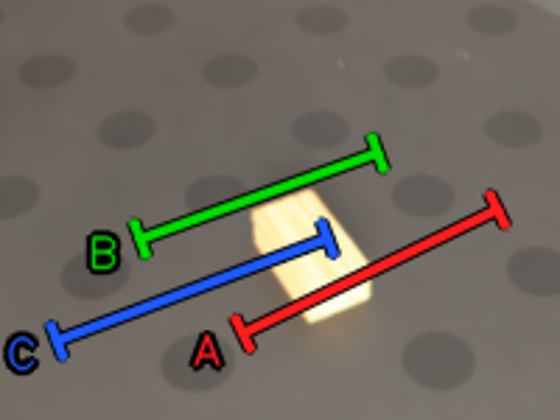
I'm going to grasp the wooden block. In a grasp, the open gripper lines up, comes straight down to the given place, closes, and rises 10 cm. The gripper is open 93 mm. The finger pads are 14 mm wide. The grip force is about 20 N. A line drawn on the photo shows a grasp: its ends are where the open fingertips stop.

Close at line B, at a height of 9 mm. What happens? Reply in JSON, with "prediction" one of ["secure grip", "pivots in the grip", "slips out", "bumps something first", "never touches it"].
{"prediction": "never touches it"}
